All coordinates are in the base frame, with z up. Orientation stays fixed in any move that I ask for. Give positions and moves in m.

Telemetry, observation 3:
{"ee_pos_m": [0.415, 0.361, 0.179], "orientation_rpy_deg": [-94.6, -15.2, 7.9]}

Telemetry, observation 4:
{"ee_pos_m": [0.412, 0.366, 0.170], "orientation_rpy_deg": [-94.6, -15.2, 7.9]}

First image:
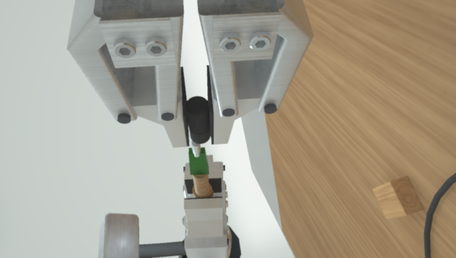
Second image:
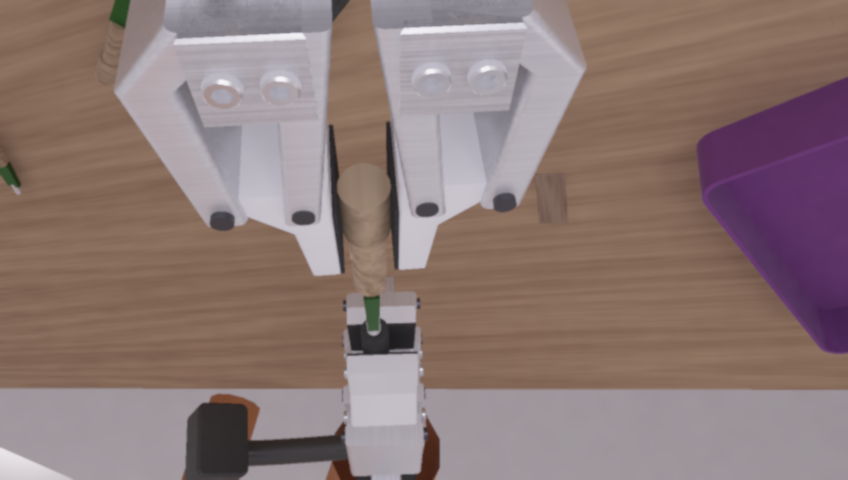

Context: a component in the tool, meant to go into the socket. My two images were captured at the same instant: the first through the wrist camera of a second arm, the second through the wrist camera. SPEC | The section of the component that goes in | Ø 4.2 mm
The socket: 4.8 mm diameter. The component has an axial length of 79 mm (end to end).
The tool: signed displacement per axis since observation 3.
[-0.003, 0.005, -0.009]
